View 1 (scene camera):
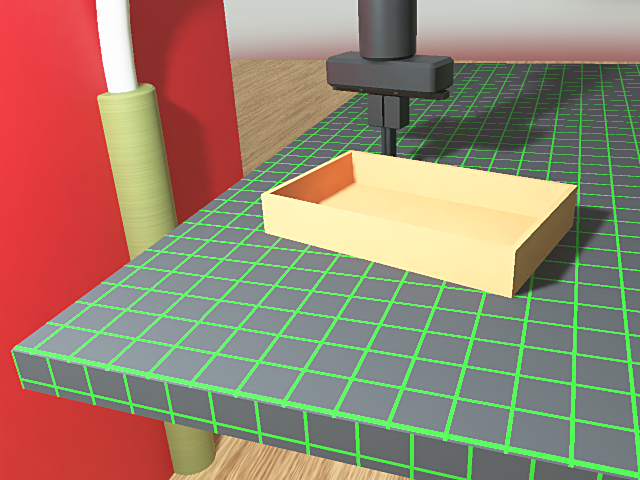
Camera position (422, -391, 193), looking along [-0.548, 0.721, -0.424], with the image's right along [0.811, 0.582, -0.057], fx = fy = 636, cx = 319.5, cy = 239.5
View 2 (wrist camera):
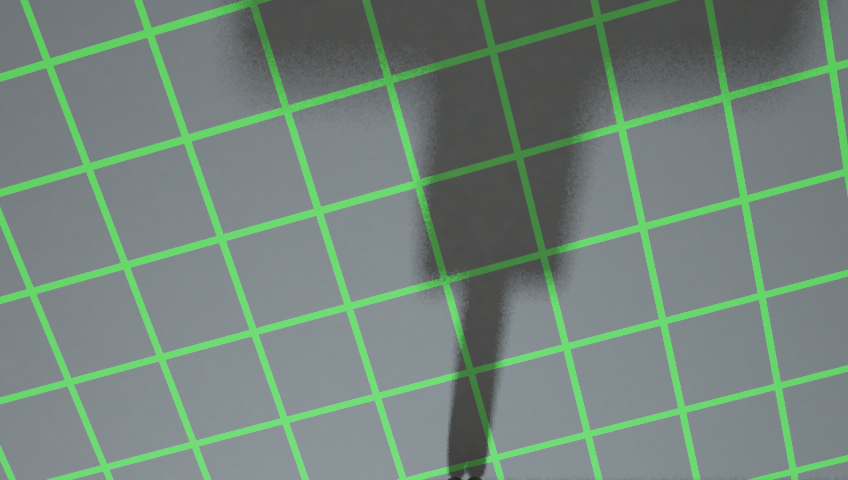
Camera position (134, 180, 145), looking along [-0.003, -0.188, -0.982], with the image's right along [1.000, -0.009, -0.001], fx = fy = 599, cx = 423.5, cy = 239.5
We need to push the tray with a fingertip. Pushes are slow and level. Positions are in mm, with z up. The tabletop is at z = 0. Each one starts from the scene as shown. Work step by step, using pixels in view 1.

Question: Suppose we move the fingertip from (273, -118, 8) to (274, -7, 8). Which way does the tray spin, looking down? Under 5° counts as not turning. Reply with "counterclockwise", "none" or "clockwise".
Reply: Center of mass: (415, 217)
Path: (407, 301) to (485, 230)
Looking along the push, its line passes 51 mm right of the center of mass.
Pushing on the right turns it counterclockwise.
Answer: counterclockwise

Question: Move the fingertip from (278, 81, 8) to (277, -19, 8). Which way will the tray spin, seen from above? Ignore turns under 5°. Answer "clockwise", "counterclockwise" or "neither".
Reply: Center of mass: (415, 217)
Path: (535, 190) to (484, 237)
Looking along the push, its line passes 55 mm left of the center of mass.
Pushing on the left turns it clockwise.
Answer: clockwise
